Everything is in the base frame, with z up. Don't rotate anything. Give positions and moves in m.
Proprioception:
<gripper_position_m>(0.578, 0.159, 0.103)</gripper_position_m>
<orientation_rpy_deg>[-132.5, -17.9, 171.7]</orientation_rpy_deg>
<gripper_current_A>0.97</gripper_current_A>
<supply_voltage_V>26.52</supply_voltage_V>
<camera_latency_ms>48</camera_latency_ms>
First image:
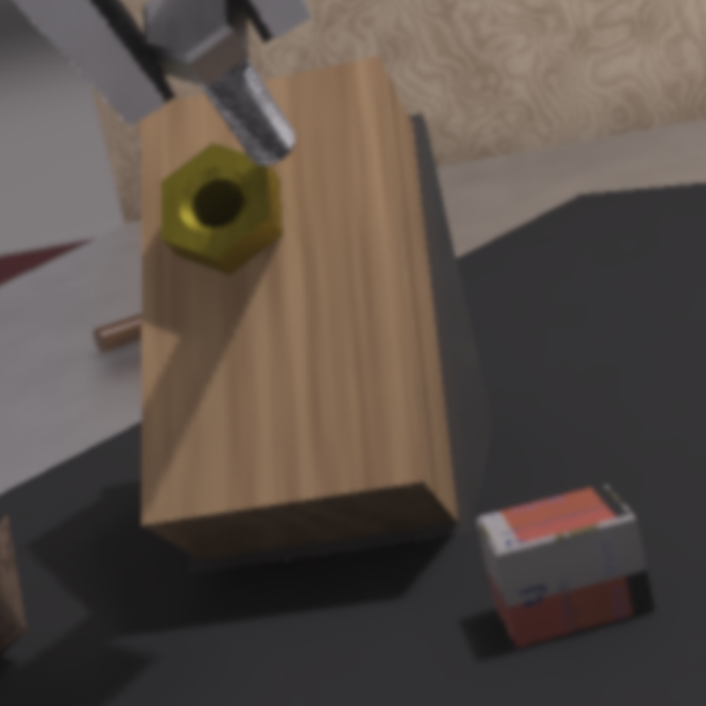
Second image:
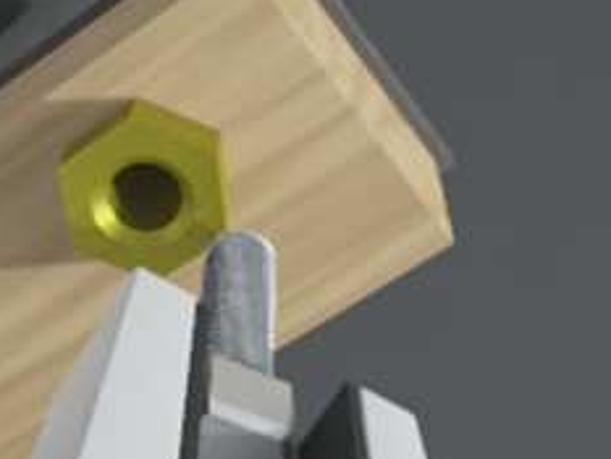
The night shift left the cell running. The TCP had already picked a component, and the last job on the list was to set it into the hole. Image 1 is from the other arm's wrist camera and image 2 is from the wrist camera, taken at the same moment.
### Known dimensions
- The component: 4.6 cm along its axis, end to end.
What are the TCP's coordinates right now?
(0.578, 0.159, 0.103)
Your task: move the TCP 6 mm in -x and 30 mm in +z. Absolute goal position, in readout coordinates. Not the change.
(0.572, 0.159, 0.133)
